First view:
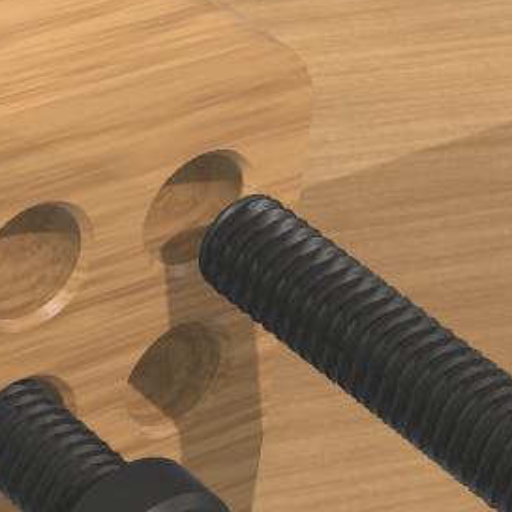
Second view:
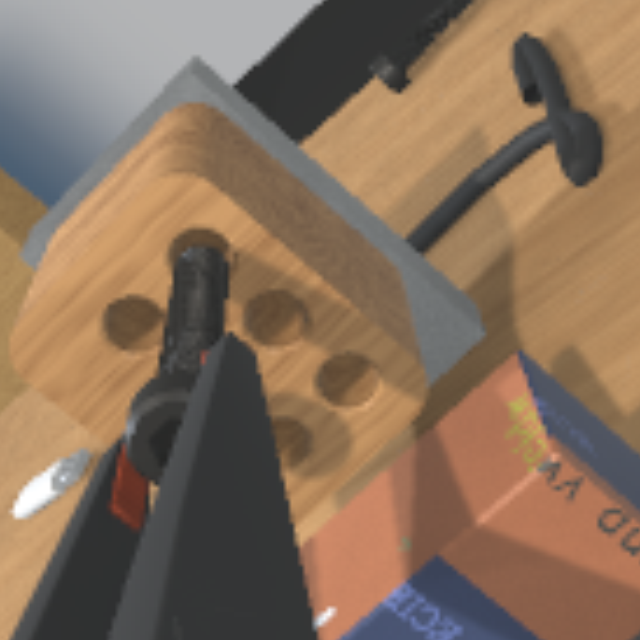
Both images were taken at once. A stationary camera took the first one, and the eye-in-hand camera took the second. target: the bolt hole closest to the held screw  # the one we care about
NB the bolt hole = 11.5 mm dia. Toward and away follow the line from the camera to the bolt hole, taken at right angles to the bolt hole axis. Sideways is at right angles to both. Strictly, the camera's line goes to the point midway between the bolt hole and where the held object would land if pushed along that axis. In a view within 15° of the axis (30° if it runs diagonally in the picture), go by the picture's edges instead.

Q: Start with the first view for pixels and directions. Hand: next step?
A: It's lined up and straight, so slide it straight in.
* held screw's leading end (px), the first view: (238, 239)
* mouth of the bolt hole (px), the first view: (199, 214)
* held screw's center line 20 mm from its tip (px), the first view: (383, 350)
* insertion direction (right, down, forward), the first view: [-0.60, -0.51, 0.61]
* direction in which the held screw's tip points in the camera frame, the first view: [-0.60, -0.51, 0.61]
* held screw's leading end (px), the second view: (202, 268)
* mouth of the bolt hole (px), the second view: (202, 259)
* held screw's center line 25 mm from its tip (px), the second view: (194, 330)
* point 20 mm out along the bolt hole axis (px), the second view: (196, 305)
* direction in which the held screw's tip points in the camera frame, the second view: [0.00, -0.32, 0.95]
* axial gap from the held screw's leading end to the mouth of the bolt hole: 5 mm
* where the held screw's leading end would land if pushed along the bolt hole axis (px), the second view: (203, 257)
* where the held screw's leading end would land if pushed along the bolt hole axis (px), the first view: (203, 212)
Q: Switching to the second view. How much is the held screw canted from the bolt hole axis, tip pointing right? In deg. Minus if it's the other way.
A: +0.1
